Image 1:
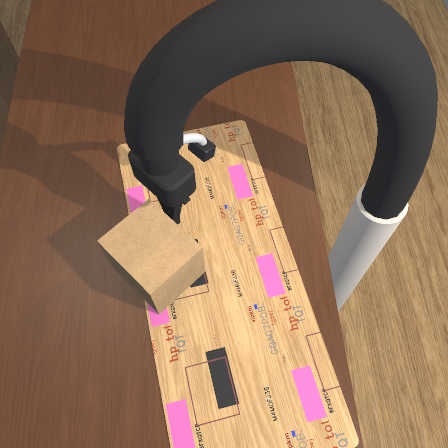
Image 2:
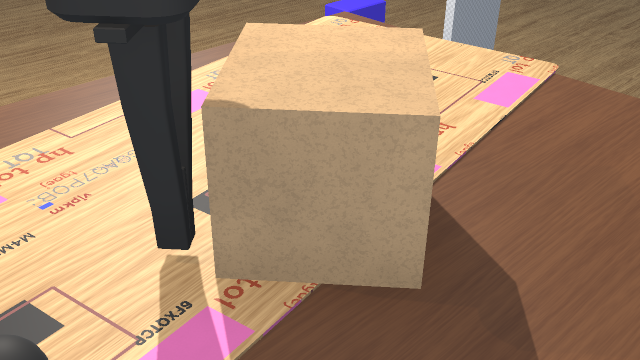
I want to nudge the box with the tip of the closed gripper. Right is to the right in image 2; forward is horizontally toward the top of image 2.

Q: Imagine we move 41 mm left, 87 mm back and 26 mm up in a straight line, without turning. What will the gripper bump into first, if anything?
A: Nothing
